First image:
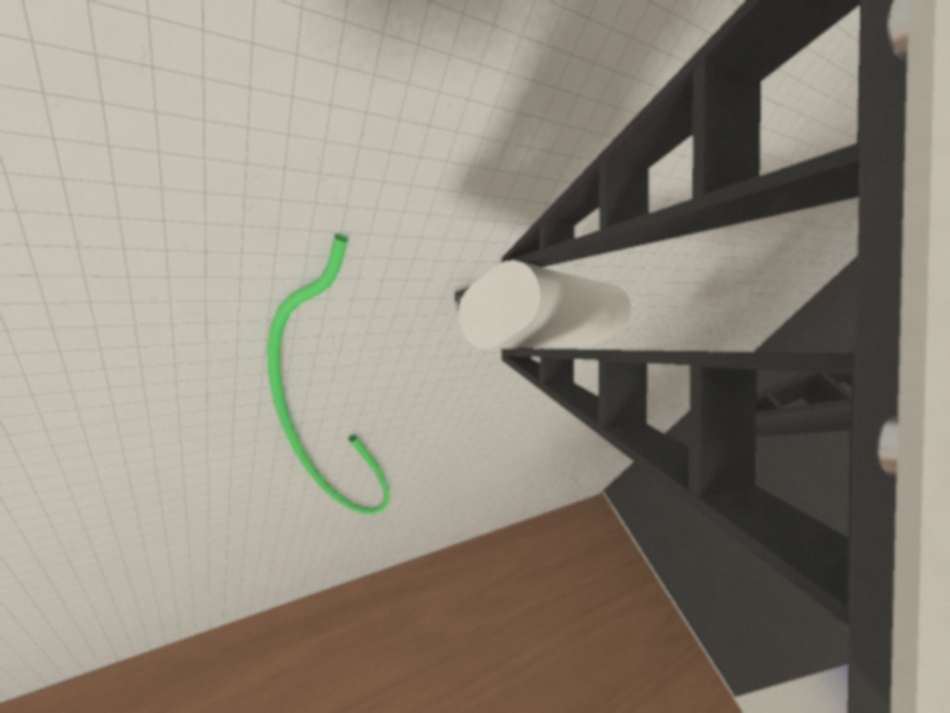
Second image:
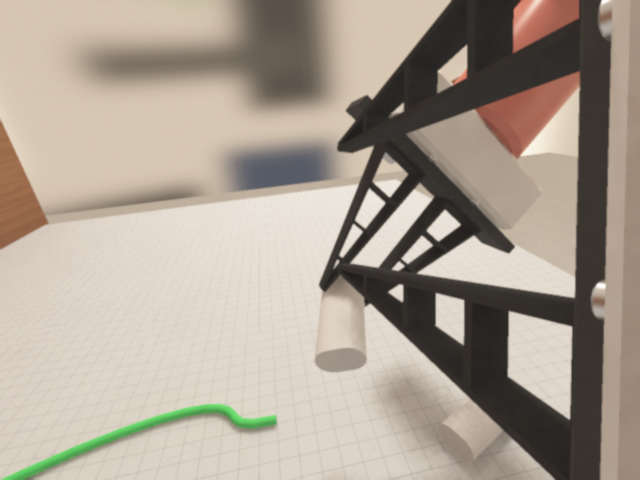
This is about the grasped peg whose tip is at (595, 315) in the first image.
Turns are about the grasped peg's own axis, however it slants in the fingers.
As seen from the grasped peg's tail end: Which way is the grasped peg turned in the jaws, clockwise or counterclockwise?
counterclockwise
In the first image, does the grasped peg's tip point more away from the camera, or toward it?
away
